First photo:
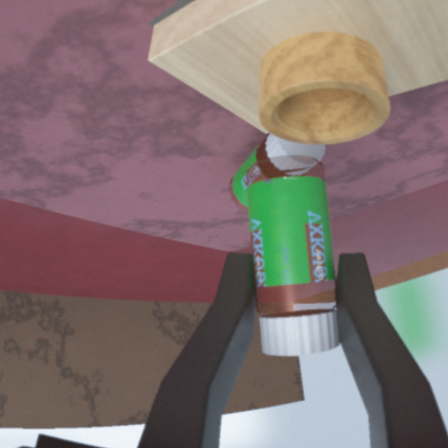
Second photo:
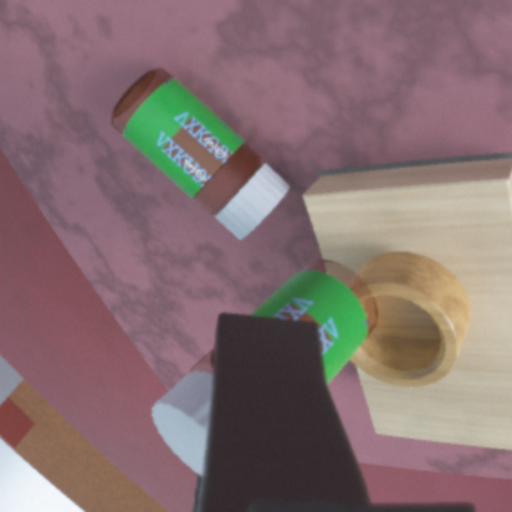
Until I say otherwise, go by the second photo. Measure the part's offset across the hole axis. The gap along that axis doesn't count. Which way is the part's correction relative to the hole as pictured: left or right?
Right
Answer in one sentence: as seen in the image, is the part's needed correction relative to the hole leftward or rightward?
Its needed correction is rightward.
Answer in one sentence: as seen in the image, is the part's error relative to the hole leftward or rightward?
Its error is leftward.
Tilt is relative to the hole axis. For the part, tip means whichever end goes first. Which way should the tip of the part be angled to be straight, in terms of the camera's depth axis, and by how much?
Away from the camera, 4°
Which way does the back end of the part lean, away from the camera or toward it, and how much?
Away from the camera, 4 degrees.
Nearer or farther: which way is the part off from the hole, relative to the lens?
Nearer
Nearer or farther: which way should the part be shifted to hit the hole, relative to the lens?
Farther
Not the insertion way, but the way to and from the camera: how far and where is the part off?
11.3 mm too close to the camera
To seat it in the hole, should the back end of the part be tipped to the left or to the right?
right
